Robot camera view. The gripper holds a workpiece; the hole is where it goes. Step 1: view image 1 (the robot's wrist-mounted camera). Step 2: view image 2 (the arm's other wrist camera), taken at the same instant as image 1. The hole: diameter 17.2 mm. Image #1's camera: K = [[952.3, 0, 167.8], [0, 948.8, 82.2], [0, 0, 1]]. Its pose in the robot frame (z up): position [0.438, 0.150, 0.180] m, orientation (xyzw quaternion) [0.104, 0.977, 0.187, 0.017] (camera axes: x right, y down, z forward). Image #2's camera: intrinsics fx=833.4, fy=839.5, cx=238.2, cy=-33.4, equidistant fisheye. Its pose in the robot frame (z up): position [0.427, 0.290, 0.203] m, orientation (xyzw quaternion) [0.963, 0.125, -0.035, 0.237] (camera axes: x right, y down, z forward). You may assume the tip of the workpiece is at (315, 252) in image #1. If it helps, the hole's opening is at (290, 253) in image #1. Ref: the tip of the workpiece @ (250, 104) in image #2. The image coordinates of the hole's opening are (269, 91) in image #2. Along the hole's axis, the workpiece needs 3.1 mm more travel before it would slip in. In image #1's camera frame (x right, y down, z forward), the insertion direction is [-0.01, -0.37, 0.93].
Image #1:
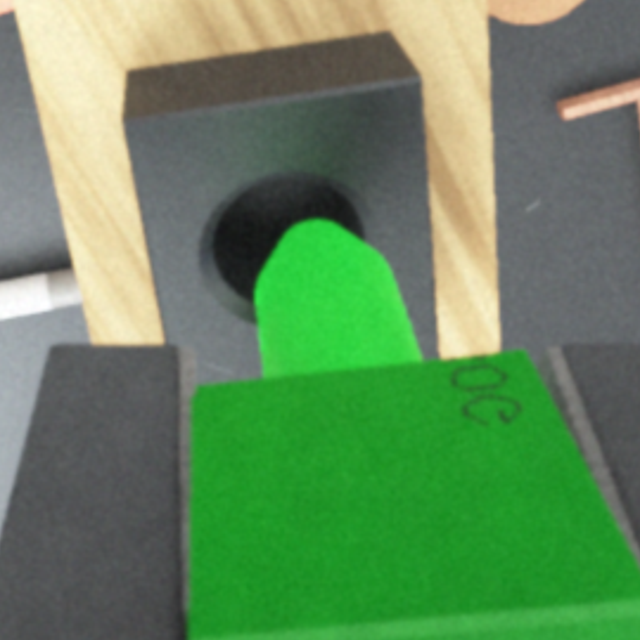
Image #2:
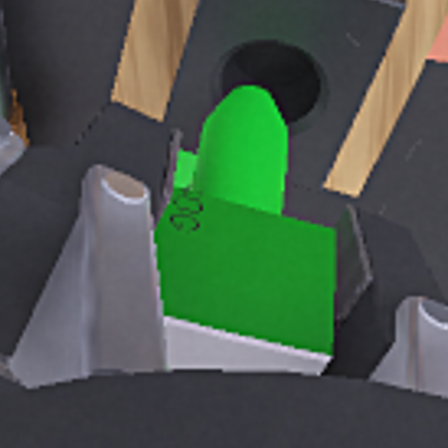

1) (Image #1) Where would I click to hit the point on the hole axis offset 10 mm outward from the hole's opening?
(302, 306)

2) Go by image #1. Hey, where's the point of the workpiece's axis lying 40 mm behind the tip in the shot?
(383, 556)

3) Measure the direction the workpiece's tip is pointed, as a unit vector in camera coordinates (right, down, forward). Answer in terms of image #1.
[0.03, -0.35, 0.94]

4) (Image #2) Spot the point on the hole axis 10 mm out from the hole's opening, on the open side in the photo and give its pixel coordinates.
(263, 127)

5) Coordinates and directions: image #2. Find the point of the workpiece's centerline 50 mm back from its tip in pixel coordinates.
(211, 354)

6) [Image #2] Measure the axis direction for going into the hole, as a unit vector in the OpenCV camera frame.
[0.13, -0.45, 0.88]

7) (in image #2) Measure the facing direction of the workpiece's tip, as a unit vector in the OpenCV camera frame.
[0.10, -0.48, 0.87]

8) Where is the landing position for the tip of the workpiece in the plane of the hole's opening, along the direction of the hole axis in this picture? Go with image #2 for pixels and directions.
(252, 94)

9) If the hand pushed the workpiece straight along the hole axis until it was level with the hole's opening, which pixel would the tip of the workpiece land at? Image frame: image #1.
(311, 237)

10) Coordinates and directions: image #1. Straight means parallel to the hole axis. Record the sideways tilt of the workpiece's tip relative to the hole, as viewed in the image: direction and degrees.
Right, 2°

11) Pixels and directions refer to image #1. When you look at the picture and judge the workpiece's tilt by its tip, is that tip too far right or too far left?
The tip is too far right.

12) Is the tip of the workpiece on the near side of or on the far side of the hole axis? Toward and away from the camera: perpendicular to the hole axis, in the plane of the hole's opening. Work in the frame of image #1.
Near side

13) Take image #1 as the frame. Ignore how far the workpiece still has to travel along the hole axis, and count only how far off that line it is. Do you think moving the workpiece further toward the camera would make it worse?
Yes

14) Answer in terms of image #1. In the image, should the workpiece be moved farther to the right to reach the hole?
No

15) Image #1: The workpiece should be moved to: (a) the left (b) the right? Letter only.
a

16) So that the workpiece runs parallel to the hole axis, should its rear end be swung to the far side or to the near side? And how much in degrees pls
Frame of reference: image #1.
Far side, 2°

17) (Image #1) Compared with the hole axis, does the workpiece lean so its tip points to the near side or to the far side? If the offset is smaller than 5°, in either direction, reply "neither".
neither

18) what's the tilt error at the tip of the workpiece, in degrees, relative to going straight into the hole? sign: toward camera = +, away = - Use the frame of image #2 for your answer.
+2°

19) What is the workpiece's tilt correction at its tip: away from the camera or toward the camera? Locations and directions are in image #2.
The tip needs 2° away from the camera.
